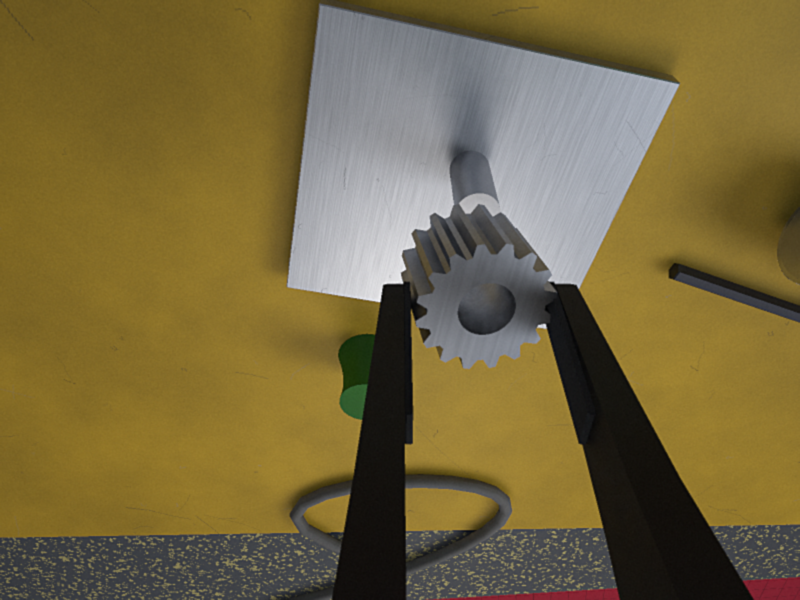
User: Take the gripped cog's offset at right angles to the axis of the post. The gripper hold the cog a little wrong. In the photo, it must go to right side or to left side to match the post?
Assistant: Right side
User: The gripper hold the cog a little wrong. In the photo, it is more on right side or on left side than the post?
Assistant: Left side
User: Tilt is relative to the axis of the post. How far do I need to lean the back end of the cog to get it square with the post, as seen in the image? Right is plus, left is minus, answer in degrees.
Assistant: -10°
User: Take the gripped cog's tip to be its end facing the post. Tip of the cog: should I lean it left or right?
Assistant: Right.
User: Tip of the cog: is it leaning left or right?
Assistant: Left.
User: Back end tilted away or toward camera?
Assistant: toward
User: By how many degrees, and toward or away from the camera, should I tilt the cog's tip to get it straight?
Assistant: 7 degrees, toward the camera.
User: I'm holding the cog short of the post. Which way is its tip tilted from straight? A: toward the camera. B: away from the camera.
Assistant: B
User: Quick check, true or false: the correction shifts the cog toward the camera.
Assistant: False
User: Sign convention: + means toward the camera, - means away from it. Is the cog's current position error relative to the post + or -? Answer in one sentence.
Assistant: The error is +.
